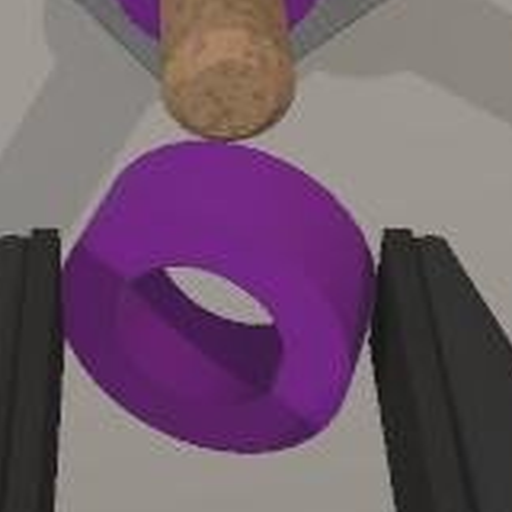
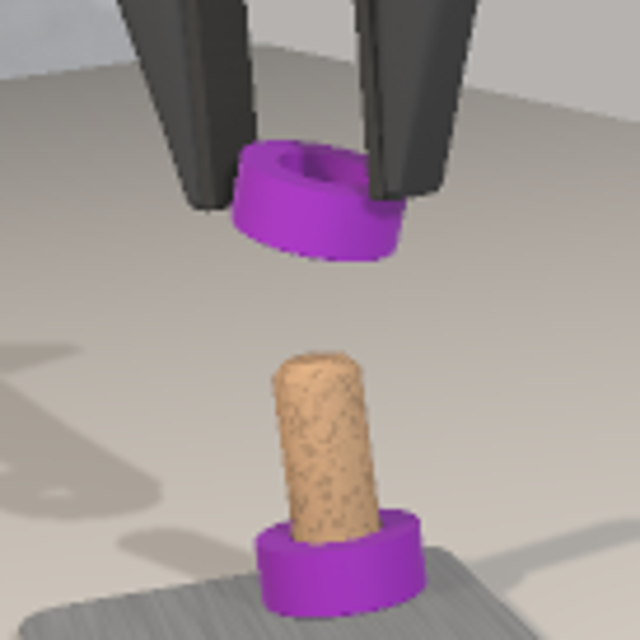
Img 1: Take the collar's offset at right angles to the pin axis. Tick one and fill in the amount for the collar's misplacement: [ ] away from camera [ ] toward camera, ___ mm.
Away from camera, 3.4 mm
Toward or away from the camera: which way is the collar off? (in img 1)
Away from the camera
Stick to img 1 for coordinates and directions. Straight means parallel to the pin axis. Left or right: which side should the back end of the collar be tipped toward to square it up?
Right
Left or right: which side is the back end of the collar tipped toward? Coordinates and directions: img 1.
Left
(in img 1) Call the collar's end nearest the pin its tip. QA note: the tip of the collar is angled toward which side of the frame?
Right
